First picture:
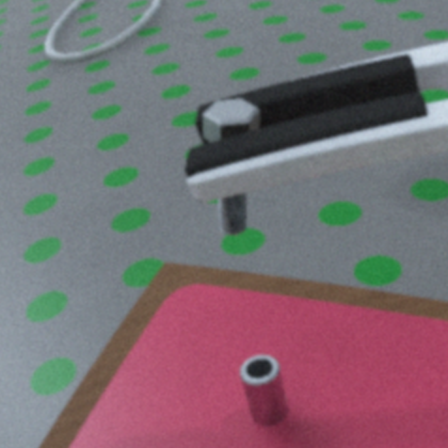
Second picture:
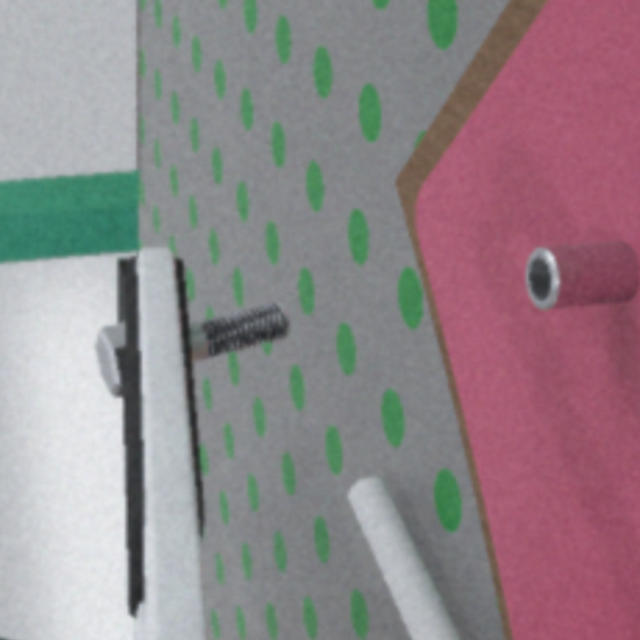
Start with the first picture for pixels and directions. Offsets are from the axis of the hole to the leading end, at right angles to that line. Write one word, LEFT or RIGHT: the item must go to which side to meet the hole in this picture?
LEFT

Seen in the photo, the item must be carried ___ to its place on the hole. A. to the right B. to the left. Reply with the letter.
B

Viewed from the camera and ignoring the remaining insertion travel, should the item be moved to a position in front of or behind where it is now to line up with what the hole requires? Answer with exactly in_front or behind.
behind

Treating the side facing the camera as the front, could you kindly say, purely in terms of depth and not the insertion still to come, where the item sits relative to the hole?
In front of it

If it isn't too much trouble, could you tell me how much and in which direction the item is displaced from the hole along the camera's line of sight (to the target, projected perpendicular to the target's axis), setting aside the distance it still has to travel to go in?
2.0 mm toward the camera

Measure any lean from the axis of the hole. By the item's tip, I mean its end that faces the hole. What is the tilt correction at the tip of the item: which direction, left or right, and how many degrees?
Right, 8°

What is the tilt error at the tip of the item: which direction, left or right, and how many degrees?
Left, 8°

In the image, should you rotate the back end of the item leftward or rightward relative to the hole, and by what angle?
Leftward, 8°

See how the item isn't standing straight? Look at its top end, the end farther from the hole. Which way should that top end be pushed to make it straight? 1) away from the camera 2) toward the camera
1

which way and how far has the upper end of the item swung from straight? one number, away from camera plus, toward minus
-3°

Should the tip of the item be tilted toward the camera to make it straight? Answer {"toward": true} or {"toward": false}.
{"toward": true}
